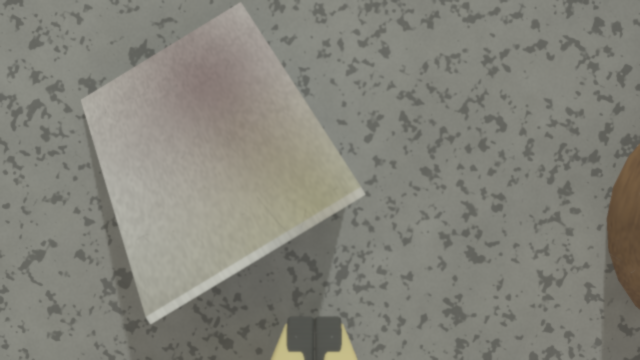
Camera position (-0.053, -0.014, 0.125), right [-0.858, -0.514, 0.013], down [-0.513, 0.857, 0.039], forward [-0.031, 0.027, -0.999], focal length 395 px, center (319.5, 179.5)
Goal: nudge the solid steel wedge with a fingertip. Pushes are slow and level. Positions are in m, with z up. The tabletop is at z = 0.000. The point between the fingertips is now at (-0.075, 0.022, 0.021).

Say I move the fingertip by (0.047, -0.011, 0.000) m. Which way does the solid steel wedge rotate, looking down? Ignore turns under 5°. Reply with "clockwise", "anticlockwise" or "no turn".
clockwise

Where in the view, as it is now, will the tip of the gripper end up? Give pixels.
(183, 197)
